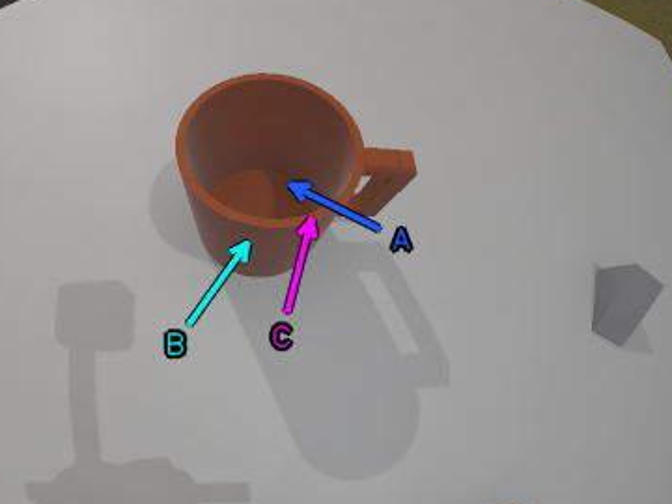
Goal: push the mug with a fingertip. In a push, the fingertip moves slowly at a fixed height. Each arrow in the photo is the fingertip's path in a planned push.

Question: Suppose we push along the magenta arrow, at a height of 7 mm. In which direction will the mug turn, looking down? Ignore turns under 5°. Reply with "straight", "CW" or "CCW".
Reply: CCW
